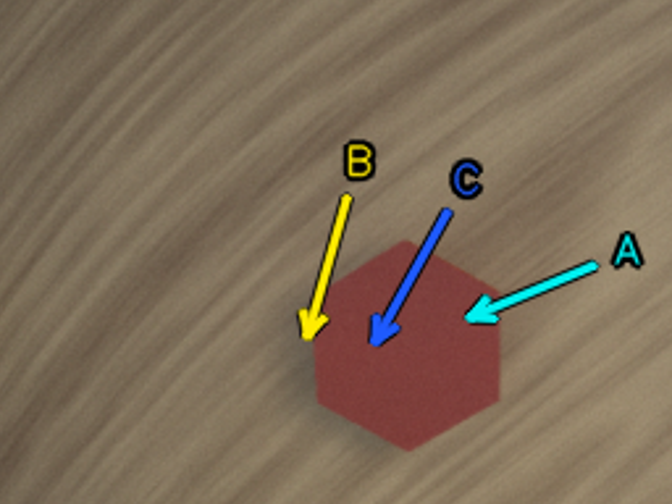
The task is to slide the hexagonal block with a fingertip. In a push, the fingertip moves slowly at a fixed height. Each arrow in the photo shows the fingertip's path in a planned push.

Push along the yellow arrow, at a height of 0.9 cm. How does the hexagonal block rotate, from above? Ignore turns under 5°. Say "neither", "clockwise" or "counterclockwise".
counterclockwise
